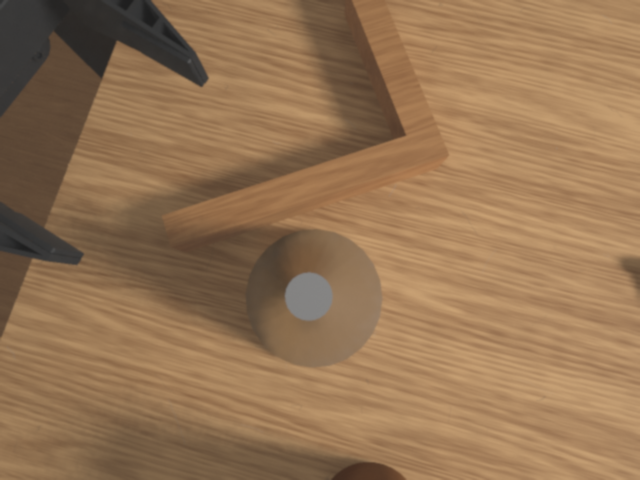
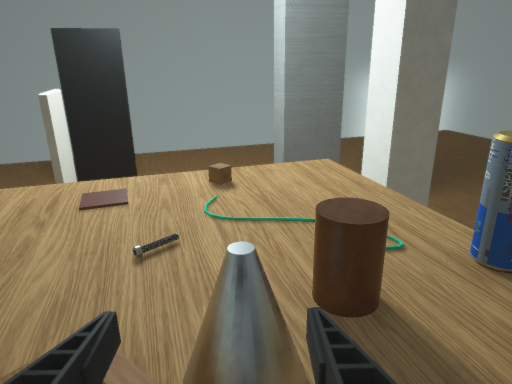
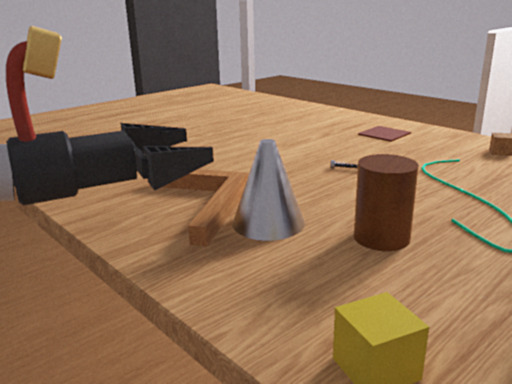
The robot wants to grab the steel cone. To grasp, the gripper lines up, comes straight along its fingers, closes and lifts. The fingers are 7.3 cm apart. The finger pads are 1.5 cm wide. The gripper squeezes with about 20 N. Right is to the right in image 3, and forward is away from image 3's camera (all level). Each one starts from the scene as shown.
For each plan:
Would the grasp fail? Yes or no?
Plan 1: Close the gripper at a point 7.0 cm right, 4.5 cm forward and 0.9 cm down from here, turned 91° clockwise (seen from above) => Yes
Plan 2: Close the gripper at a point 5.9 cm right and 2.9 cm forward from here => Yes
